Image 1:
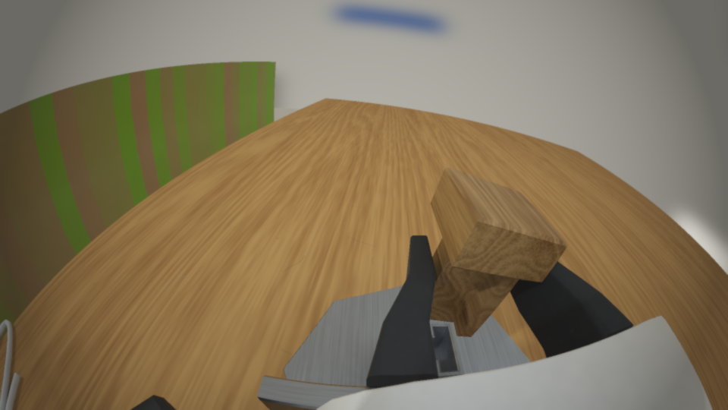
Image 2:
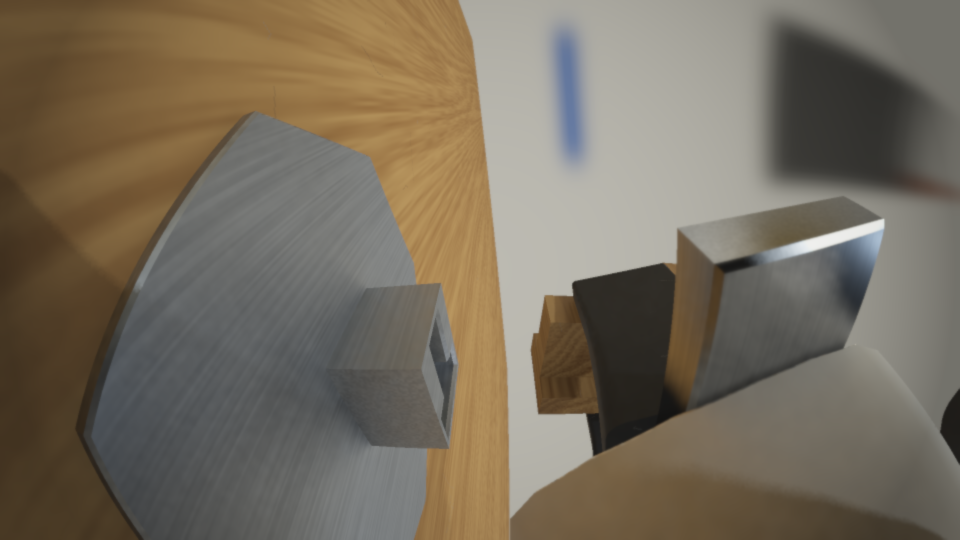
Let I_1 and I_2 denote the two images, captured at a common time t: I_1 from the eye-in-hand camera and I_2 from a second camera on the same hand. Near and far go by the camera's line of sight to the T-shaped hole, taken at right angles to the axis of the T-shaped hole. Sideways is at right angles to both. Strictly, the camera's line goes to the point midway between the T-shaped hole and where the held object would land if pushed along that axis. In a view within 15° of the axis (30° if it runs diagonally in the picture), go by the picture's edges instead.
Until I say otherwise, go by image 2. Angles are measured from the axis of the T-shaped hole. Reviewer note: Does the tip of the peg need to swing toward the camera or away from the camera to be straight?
The tip needs to swing 6° away from the camera.

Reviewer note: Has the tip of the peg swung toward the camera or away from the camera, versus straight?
The tip has swung 6° toward the camera.

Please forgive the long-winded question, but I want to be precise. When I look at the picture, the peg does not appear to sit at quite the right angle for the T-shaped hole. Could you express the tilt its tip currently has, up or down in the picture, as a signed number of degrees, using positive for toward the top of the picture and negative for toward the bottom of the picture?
+6°

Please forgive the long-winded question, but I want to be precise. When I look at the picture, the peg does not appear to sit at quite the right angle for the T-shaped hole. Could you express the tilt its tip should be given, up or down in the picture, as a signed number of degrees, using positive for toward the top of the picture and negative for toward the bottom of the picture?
-6°

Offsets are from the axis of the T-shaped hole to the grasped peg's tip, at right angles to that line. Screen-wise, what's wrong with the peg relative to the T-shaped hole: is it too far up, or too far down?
It's too far up on the screen.

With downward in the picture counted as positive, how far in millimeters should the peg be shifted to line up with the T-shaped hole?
+3 mm

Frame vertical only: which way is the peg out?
Toward the top

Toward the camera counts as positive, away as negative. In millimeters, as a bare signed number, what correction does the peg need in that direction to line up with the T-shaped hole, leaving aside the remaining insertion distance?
1

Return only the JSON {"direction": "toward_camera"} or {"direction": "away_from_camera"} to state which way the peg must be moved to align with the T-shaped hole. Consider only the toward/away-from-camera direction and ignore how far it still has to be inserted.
{"direction": "toward_camera"}
